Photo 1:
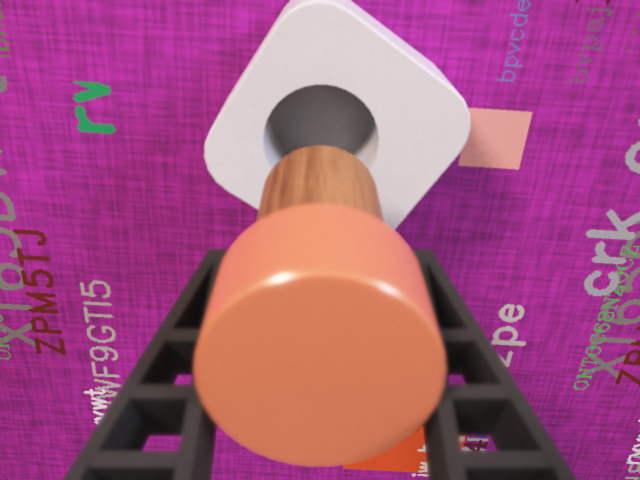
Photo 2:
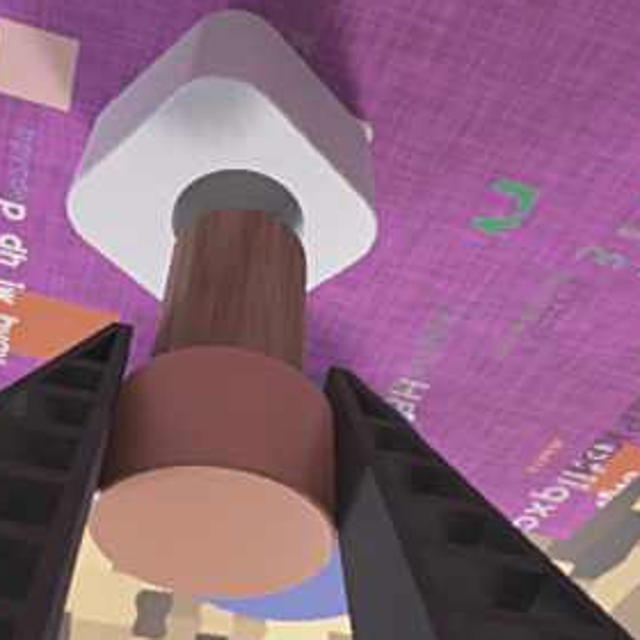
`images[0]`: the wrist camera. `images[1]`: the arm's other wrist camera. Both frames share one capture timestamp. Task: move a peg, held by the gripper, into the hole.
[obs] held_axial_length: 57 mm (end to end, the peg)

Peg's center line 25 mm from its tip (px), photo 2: [229, 357]
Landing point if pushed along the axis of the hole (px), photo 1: [319, 167]
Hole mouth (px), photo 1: [320, 142]
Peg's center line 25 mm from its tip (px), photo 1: [319, 255]
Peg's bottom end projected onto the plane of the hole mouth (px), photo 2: [245, 201]
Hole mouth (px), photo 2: [237, 226]

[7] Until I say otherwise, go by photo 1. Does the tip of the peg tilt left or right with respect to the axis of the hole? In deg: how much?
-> 0°
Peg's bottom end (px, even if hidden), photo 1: [319, 197]

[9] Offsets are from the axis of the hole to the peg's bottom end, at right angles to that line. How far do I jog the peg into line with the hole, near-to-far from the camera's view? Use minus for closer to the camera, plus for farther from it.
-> -6.2 mm

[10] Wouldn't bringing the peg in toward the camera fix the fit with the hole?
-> Yes
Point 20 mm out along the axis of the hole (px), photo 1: [321, 174]
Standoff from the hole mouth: 1.75 cm

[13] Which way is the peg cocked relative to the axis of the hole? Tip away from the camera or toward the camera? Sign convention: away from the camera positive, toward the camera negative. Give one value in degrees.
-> 0

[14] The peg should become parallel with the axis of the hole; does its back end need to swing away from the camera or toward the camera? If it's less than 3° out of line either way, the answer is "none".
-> none
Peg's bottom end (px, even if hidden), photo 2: [239, 257]
